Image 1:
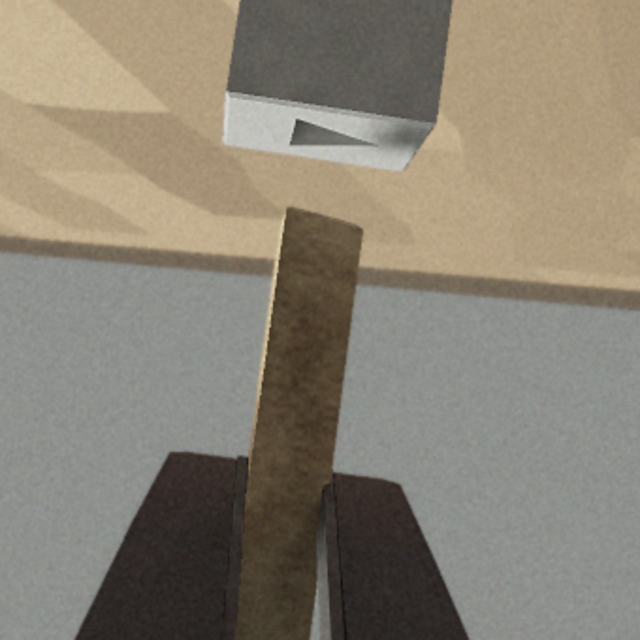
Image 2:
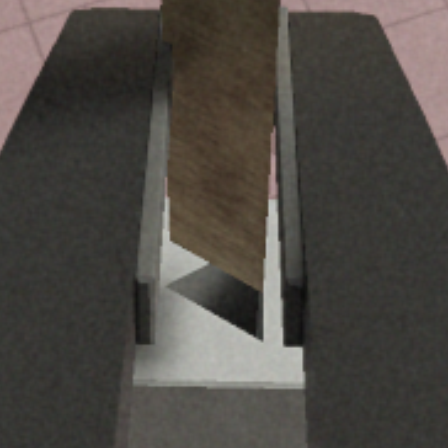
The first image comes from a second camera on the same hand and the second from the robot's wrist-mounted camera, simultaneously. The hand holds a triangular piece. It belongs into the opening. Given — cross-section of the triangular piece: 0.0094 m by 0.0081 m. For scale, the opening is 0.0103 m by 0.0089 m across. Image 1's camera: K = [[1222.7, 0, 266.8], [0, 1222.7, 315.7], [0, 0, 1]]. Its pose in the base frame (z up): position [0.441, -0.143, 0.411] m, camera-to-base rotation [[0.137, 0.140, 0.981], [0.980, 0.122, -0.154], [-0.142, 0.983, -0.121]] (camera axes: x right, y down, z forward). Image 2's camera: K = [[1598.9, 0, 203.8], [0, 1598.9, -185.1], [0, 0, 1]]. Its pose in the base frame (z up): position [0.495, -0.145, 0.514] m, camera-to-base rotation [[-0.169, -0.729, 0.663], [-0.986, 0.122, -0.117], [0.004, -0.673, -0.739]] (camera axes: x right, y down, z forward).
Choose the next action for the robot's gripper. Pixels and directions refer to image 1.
It's lined up and straight, so slide it straight in.
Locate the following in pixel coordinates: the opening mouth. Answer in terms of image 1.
[321, 137]
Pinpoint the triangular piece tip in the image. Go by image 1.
[310, 217]
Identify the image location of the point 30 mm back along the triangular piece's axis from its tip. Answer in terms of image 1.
[269, 519]
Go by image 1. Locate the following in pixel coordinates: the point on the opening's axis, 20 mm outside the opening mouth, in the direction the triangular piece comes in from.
[294, 333]
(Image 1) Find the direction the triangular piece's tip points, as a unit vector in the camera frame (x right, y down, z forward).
[0.14, -0.98, 0.12]
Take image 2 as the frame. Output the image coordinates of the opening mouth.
[230, 287]
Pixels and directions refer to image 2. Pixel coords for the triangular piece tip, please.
[231, 243]
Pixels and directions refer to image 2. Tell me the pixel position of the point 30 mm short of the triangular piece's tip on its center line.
[236, 50]
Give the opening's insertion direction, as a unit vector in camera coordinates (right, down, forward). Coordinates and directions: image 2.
[0.00, 0.67, 0.74]
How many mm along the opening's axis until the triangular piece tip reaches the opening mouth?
8.3 mm
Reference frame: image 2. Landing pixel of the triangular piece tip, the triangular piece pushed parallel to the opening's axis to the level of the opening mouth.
[230, 287]
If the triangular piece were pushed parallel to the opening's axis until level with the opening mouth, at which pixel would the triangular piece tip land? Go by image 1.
[321, 137]
